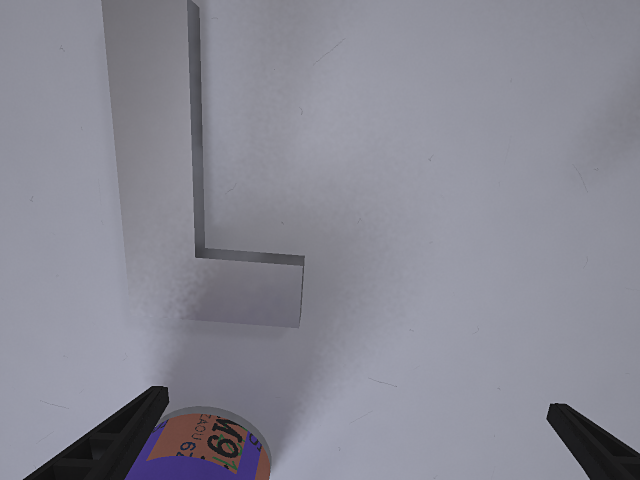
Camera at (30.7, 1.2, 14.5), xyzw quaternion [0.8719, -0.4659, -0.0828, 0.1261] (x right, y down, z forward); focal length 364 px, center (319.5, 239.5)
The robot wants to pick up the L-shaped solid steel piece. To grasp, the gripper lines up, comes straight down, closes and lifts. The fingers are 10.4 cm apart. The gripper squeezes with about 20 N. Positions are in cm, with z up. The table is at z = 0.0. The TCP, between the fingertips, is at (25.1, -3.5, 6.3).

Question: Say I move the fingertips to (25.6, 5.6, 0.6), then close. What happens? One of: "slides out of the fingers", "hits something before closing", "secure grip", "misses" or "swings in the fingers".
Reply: secure grip

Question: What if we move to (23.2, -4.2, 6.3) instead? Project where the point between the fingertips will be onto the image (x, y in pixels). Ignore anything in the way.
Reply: (341, 457)
